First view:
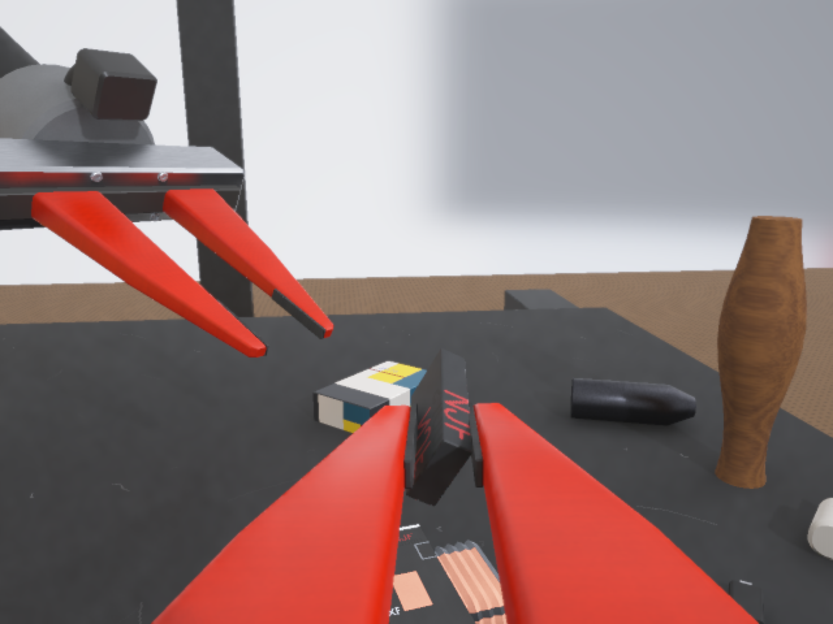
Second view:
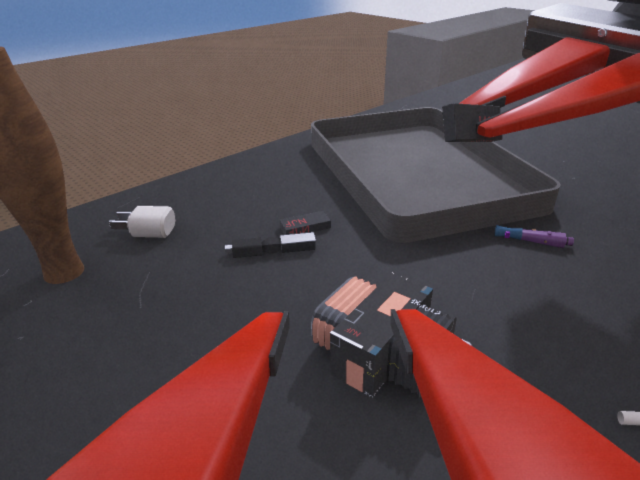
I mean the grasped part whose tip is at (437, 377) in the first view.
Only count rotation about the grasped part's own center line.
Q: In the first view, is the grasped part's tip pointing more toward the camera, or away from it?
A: Away

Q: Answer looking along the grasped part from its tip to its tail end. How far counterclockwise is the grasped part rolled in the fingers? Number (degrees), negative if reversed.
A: +29

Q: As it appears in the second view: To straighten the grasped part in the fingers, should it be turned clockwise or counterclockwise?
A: Clockwise

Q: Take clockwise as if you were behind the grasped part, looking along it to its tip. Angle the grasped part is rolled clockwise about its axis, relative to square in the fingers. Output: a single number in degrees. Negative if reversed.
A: +29

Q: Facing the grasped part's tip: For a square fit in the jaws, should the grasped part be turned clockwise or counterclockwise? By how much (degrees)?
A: Clockwise, 29°
